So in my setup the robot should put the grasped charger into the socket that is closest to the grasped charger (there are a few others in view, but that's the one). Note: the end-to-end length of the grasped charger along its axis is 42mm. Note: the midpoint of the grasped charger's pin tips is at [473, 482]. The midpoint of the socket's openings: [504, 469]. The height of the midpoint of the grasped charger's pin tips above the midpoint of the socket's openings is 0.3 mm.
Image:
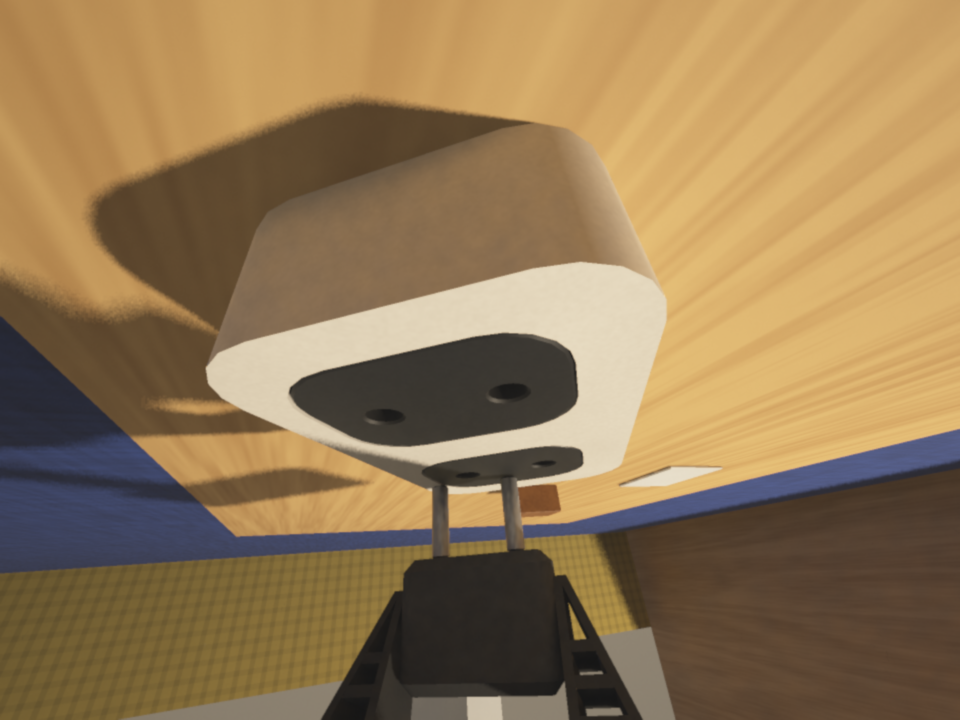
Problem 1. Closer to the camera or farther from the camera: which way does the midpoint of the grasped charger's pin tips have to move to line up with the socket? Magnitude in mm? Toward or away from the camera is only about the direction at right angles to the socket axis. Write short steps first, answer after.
Tip at [473, 482], socket at [504, 469]
Gap along the axis ≈ 0.3 mm
Pushed straight in, it lands at [473, 481]
Its miss has a component of 8.3 px farther from the camera
Scale that way ≈ 0.89 px/mm
Offset = 8.3 / 0.89 = 9.3 mm
Answer: 9.3 mm closer
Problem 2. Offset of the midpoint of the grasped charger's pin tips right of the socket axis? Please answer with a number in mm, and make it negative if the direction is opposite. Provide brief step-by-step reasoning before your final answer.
Tip at [473, 482], socket at [504, 469]
Gap along the axis ≈ 0.3 mm
Pushed straight in, it lands at [473, 481]
Its miss has a component of 32.2 px left
Scale that way ≈ 3.89 px/mm
Offset = 32.2 / 3.89 = 8.3 mm
Answer: -8.3
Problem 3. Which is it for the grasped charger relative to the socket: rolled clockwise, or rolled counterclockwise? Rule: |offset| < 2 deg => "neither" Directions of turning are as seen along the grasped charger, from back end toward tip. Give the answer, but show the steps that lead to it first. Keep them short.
Across its tip, its midline runs from [433, 487] to [515, 476]
Matched to the socket, that would run from [433, 487] to [515, 476]
So it's rolled about 0°
Answer: neither
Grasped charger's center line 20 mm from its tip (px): [478, 568]
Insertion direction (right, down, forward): [-0.08, -0.86, 0.51]
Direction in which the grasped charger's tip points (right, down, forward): [-0.07, -0.85, 0.52]
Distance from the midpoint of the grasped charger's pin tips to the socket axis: 12.4 mm
